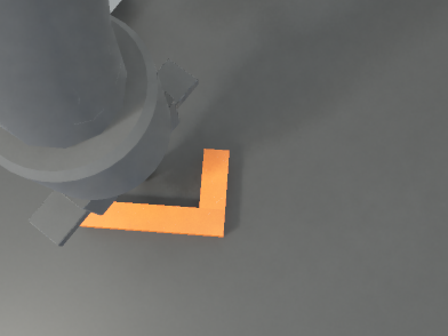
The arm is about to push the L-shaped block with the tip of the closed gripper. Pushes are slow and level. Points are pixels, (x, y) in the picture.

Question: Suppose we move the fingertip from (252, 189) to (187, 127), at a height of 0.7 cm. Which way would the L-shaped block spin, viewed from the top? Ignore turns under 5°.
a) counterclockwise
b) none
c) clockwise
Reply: a
